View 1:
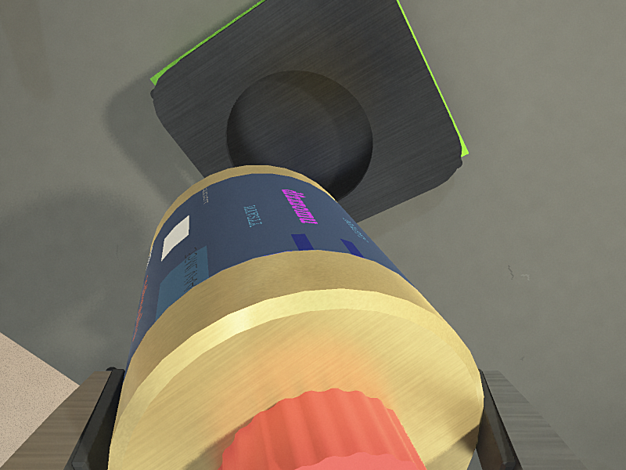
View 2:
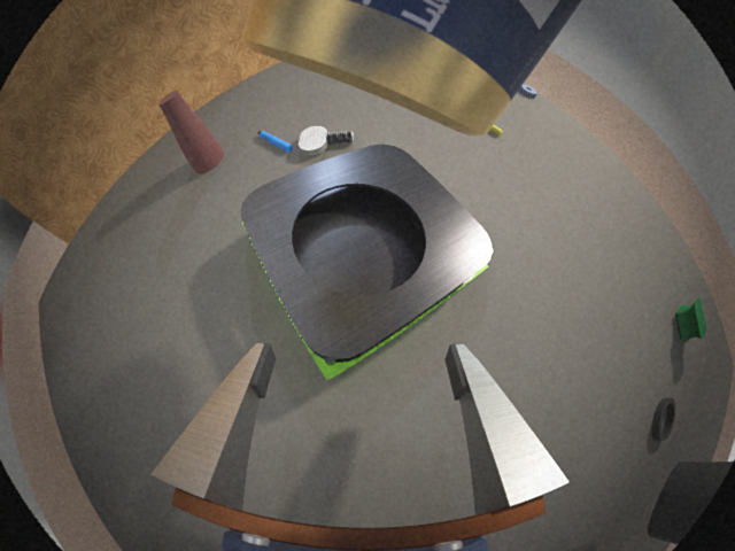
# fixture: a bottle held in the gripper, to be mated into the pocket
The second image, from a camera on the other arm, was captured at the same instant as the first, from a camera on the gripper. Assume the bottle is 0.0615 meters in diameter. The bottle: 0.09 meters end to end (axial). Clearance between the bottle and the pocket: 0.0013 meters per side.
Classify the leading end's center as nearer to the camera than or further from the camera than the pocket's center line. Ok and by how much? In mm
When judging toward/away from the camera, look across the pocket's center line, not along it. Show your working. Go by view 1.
View 1: leading end at (255,261), pocket at (298,146)
View 2: leading end at (368,74), pocket at (360,231)
Let g be the gap along the axis, d the offset away from view 1's camera, and s the offset to the right in view 1
s ≈ -2.9 mm
In view 1 it looks 37.3 mm out along the axis: 0.42 g + 0.91 d + 0.02 s = 37.3
In view 2 it looks 38.7 mm out along the axis: 0.58 g - 0.81 d - 0.12 s = 38.7
Solving: g = 75.1 mm, d = 6.4 mm
=> Further, 6.4 mm
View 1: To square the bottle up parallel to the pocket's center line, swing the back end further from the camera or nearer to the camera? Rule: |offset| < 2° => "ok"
Further
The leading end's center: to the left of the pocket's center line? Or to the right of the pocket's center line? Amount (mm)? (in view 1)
Left, 2.9 mm
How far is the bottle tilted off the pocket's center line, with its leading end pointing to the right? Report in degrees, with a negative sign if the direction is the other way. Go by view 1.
-14
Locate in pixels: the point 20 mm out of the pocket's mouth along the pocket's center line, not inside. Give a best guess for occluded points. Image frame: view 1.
(292,166)
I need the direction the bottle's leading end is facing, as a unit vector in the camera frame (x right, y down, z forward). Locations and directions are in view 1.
[-0.23, -0.37, 0.90]
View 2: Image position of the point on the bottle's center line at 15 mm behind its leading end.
(396,23)
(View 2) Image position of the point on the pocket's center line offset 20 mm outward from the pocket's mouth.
(364,202)
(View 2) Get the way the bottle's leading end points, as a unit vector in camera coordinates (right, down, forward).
[-0.41, 0.58, 0.71]
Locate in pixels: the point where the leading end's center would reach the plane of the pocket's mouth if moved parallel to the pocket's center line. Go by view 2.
(350,240)
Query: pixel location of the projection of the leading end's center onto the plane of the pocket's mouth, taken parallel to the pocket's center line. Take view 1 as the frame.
(288,157)
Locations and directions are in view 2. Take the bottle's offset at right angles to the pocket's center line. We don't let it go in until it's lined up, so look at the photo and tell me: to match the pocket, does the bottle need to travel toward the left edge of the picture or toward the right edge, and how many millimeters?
Toward the right edge, 4.0 mm
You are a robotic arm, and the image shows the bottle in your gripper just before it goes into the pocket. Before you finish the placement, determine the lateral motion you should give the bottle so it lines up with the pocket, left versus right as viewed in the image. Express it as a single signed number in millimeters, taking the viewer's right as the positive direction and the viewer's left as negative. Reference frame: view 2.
+4.0 mm
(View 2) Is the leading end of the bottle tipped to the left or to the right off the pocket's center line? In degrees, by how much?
Left, 17°
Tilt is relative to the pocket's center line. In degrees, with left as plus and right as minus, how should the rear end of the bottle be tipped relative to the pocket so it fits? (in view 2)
+17°
